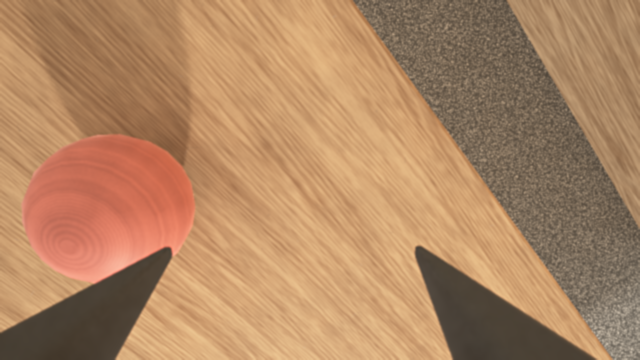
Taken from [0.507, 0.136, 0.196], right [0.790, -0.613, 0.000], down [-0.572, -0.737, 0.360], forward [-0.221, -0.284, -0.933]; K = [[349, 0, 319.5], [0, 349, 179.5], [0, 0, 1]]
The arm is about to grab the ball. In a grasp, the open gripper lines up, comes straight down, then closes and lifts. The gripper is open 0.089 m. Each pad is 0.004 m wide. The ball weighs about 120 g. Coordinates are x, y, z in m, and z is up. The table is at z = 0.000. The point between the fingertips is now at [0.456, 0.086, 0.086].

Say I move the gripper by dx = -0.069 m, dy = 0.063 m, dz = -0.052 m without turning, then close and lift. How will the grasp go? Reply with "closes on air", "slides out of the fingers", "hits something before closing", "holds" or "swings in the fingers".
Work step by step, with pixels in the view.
Open fingertips: [24, 181] and [203, 181]
Their height above the table: 0.035 m
Way in: clear.
The fingers overlap it by 0.037 m from their tips.
Width at the pads: 0.069 m
Once gripped, the pads press on it about 20° from head-on.
Weight: about 120 g
Center of mass: [117, 207], 0.014 m horizontally from the middle of where it's gripped
The pads can hold that.
Answer: holds
